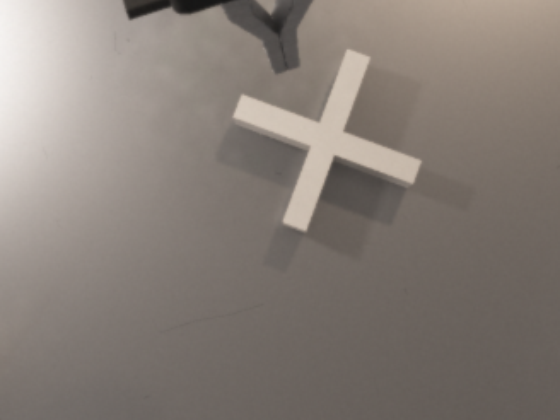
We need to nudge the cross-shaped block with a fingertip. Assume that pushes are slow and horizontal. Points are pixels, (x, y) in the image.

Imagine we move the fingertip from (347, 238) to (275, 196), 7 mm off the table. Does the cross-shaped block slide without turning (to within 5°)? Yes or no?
No
